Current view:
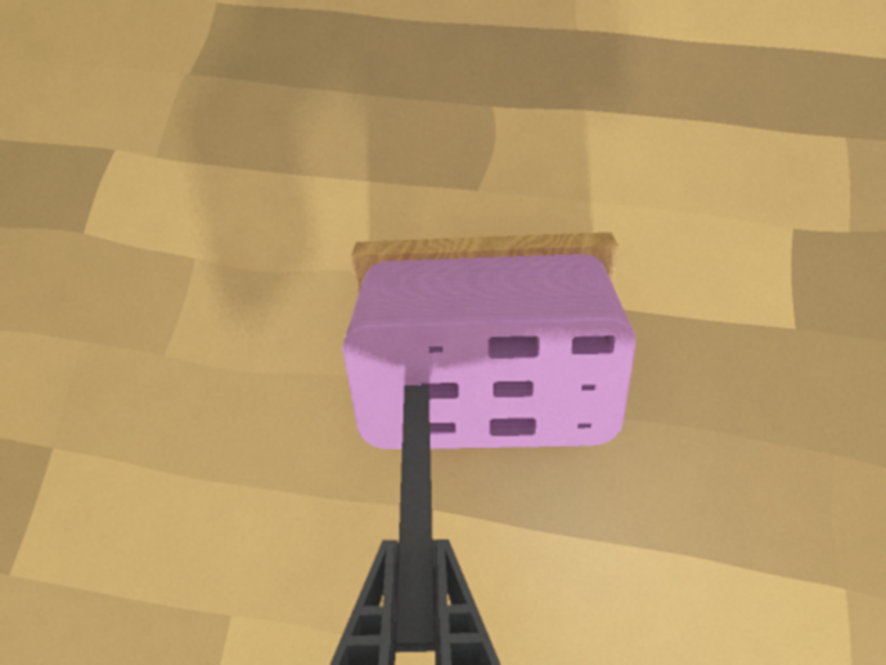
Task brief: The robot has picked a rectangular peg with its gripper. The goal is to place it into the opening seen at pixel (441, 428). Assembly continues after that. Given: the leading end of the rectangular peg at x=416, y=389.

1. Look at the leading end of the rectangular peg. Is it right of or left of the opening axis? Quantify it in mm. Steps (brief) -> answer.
Tip at x=416, y=389, opening at x=441, y=428
Gap along the axis ≈ 1.8 mm
Pushed straight in, it lands at x=416, y=386
Its miss has a component of 28.1 px left
Scale that way ≈ 2.99 px/mm
Offset = 28.1 / 2.99 = 9.4 mm
So: Left, 9.4 mm
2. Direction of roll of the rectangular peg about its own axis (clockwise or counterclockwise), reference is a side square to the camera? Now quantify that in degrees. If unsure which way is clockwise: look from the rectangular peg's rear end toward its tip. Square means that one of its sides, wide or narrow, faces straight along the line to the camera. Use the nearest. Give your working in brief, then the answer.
Across its tip, its midline runs from x=403, y=389 to x=429, y=389
Square to the camera, that would run from x=403, y=389 to x=429, y=389
So it's rolled about 0°
So: 0°
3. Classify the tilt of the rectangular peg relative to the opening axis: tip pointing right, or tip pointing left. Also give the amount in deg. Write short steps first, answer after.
Tip at x=416, y=389
50 mm back along its center line: x=415, y=521
If it were straight, that would be at x=401, y=521
The difference has a component of 14.0 px right
At about 4.03 px/mm, that's 14.0 / 4.03 = 3.5 mm
Its rear end leans asin(3.5 / 50) = 4° that way, so its tip points left
So: Left, 4°
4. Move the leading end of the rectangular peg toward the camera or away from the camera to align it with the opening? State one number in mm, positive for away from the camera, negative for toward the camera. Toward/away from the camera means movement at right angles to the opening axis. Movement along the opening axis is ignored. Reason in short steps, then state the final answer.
Tip at x=416, y=389, opening at x=441, y=428
Gap along the axis ≈ 1.8 mm
Pushed straight in, it lands at x=416, y=386
Its miss has a component of 40.1 px toward the camera
Scale that way ≈ 2.25 px/mm
Offset = 40.1 / 2.25 = 17.8 mm
So: 17.8
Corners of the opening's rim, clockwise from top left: x=427, y=423, x=455, y=422, x=455, y=433, x=428, y=434
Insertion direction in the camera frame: [0.03, -0.55, 0.84]
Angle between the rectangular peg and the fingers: 0°
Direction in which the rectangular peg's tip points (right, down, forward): [-0.04, -0.55, 0.84]
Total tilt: 4°
